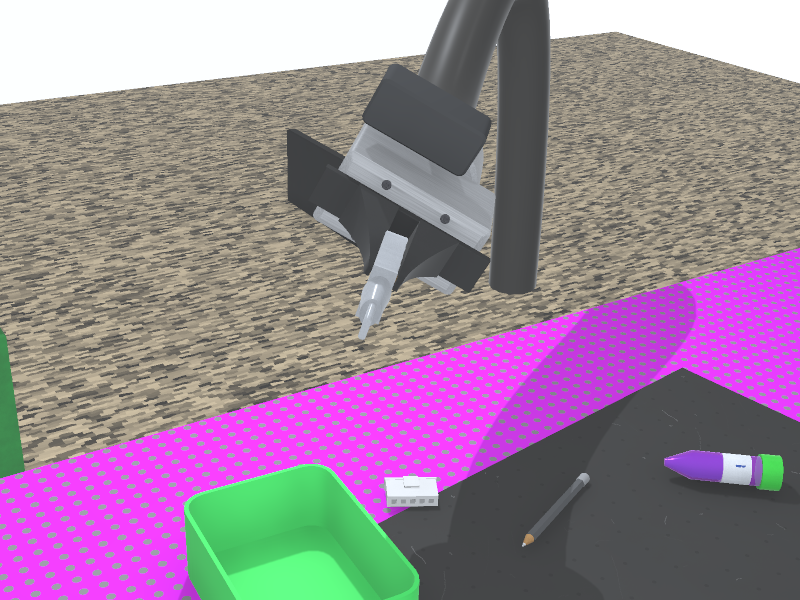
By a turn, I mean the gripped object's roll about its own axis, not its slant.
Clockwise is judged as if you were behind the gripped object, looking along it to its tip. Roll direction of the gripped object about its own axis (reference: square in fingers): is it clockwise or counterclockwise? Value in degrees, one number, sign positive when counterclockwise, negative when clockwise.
-10
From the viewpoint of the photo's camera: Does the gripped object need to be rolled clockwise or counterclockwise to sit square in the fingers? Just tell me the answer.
Clockwise
